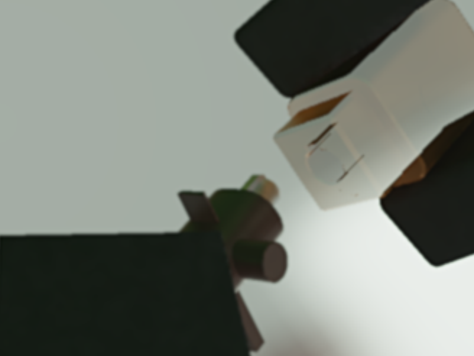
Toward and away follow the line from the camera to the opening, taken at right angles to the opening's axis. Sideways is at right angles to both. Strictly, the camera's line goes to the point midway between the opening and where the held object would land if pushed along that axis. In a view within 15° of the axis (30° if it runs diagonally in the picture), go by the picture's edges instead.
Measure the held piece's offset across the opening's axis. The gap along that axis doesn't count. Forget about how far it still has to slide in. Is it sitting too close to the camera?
No
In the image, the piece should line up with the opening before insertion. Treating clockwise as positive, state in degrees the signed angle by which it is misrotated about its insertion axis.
+17.1°
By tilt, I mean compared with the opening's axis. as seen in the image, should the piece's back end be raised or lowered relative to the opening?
it should be raised.
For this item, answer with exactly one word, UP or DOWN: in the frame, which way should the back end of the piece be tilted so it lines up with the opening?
UP
